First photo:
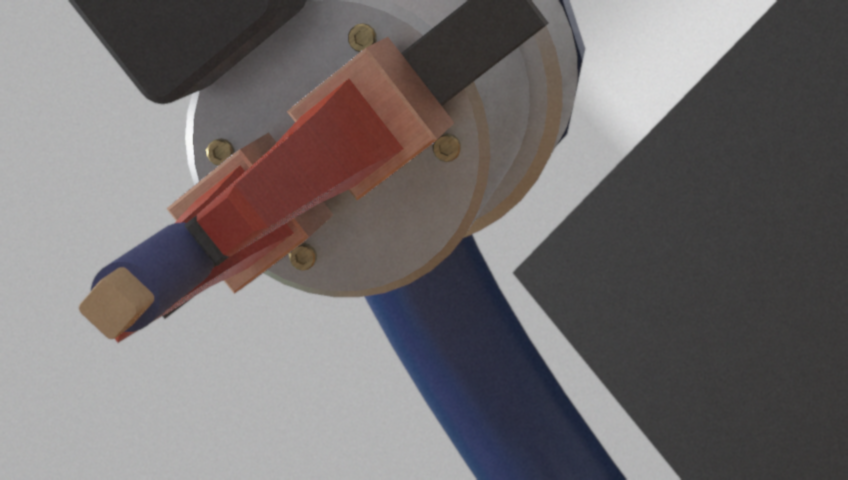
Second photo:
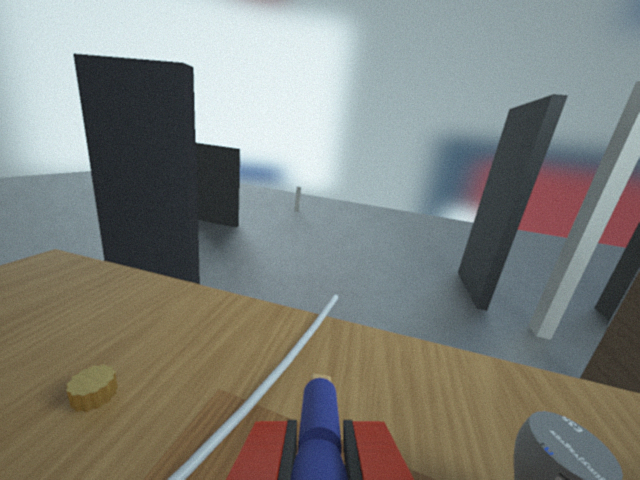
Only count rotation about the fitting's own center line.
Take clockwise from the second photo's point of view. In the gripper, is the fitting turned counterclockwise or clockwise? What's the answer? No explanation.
Clockwise
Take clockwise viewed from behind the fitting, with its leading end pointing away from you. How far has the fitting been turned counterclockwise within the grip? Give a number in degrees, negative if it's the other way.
-9
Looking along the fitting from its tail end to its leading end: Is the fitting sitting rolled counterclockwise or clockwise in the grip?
Clockwise
